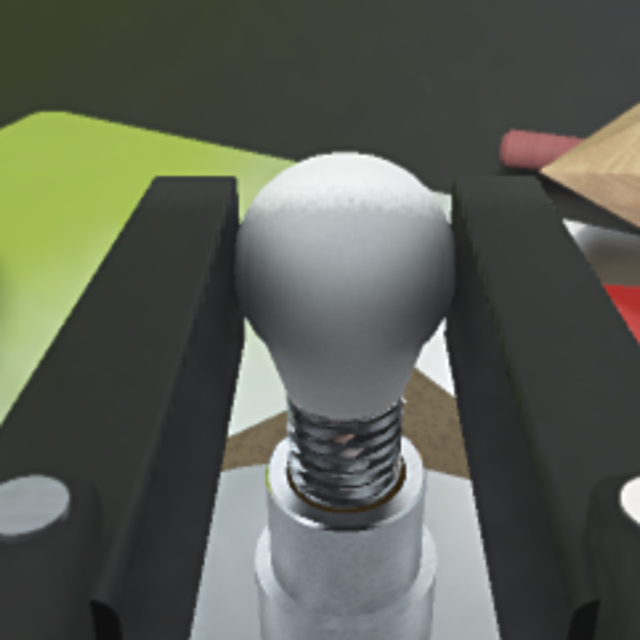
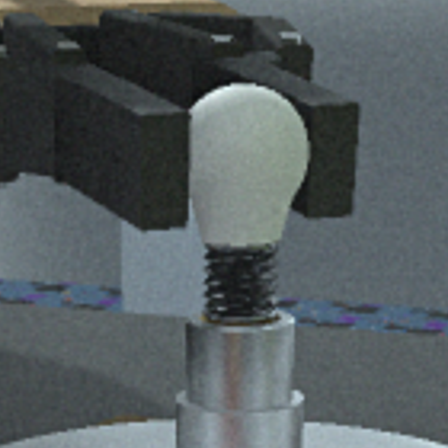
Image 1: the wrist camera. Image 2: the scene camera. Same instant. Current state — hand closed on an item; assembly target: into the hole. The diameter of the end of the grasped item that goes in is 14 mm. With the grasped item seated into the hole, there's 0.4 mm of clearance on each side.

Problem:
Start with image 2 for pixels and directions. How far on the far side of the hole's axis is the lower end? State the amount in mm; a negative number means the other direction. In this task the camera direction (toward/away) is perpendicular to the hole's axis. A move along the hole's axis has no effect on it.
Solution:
0
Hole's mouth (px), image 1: [346, 469]
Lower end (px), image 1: [344, 470]
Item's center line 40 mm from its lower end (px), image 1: [345, 172]
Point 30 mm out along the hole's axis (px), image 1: [346, 258]
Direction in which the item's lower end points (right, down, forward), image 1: [0.00, 0.84, 0.54]
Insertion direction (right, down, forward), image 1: [0.00, 0.84, 0.54]
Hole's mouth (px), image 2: [240, 317]
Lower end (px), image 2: [240, 316]
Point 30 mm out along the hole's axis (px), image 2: [241, 149]
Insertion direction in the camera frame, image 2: [0.03, 0.93, 0.36]
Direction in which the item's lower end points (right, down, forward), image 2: [0.03, 0.93, 0.36]
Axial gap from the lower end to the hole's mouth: 0 mm
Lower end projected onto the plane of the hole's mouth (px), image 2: [240, 317]
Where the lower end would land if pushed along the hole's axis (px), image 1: [344, 471]
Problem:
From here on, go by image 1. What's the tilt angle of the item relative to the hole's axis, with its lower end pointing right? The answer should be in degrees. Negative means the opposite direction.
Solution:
0
